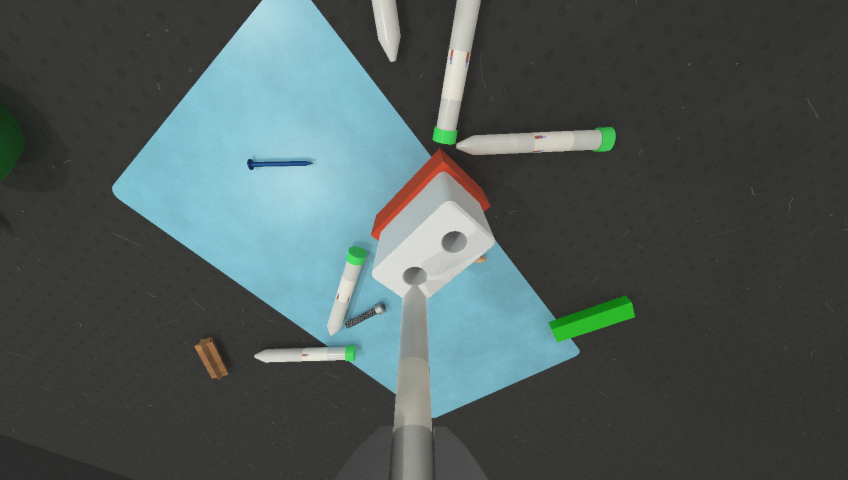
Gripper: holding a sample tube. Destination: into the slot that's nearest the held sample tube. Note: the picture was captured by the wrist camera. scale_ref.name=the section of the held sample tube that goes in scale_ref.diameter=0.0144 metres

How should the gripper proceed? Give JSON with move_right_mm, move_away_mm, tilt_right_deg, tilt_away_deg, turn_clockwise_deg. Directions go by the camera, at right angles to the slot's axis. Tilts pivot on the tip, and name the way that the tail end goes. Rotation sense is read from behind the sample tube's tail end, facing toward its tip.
{"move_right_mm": -0.1, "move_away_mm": -0.1, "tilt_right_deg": 0, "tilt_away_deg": 0, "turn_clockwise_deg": 0}

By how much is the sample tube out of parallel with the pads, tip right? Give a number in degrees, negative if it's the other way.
-1
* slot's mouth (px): (415,277)
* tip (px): (415,286)
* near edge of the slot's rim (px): (415,267)
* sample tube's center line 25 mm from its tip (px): (414,316)
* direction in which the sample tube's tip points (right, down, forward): [-0.02, -0.52, 0.86]
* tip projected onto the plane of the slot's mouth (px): (415,277)
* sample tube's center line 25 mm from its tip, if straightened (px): (414,316)
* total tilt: 0°
